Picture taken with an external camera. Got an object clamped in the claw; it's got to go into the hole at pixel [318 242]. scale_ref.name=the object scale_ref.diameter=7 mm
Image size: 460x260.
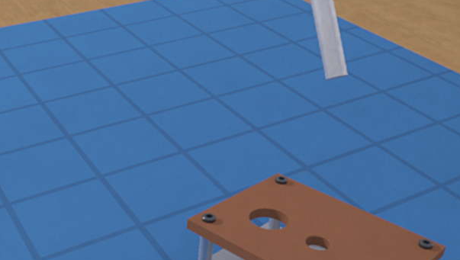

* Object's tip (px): x=336, y=77
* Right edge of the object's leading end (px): x=347, y=75
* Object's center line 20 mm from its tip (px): x=325, y=16
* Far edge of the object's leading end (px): x=338, y=78
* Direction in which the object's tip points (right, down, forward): [0.19, 0.98, 0.02]
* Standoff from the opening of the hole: 57 mm
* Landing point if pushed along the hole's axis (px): x=310, y=225
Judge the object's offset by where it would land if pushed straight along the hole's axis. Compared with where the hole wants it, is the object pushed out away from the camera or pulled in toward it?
Pushed out
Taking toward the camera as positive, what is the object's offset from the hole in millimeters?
-10 mm
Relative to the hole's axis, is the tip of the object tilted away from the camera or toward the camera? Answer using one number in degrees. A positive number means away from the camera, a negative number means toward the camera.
-23
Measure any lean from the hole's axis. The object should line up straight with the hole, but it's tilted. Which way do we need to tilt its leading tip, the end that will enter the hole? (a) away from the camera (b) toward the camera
a
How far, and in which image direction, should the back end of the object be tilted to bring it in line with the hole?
21° to the right
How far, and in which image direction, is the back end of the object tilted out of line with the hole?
21° to the left
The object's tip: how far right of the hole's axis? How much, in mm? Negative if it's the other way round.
-4
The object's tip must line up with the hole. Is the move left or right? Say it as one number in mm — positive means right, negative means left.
4
